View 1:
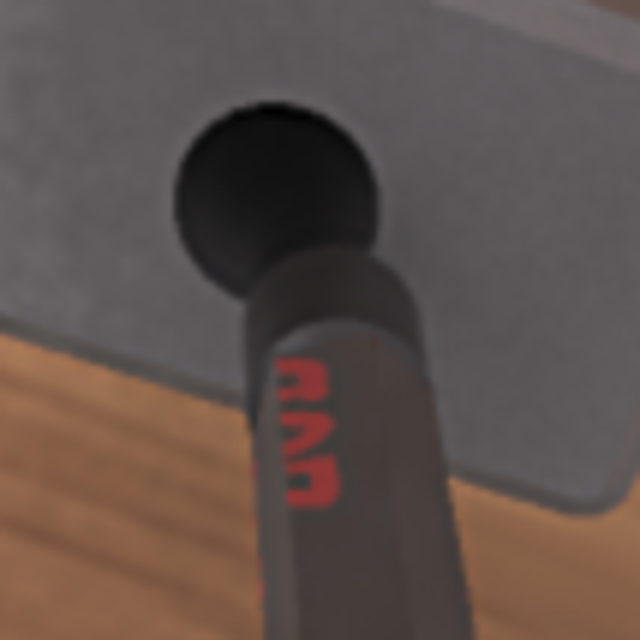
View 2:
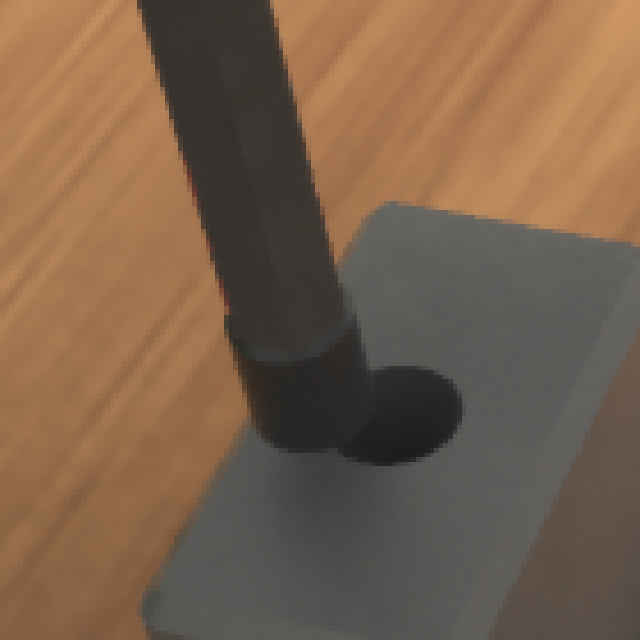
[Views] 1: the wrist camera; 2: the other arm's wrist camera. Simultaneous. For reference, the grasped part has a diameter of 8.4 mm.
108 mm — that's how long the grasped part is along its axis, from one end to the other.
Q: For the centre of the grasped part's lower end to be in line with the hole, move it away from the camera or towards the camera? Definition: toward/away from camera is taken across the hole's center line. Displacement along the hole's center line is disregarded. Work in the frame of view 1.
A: towards
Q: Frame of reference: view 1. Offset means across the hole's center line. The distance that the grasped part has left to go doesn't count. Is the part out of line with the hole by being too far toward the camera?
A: No
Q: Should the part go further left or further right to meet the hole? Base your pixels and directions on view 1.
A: left
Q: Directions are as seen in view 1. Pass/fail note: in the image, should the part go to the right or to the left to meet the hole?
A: To the left
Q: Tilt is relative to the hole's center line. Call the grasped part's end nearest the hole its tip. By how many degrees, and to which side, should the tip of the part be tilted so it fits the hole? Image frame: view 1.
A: 3° to the right
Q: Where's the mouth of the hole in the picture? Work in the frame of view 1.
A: (277, 207)
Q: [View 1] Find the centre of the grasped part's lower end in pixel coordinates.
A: (331, 327)
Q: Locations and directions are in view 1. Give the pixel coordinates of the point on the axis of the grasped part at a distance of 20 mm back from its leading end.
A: (353, 509)
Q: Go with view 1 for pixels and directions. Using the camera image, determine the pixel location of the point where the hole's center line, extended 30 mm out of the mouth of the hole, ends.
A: (257, 477)
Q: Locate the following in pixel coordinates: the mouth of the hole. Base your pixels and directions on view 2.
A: (393, 415)
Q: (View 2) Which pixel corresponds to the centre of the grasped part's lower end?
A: (315, 415)
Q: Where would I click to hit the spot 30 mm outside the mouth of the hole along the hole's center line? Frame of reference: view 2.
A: (317, 68)
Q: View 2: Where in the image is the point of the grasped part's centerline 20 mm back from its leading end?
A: (258, 202)
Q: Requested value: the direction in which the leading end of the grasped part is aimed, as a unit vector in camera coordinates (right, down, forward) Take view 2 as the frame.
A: [0.04, 0.58, 0.81]
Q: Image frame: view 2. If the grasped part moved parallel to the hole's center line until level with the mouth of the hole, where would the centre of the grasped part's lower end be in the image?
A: (322, 444)
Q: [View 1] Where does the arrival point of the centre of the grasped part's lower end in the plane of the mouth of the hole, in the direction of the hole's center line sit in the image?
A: (331, 305)
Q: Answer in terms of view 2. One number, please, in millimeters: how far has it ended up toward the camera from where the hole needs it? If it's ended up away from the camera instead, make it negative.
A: +1.3 mm
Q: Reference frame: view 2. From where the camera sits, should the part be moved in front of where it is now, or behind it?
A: behind
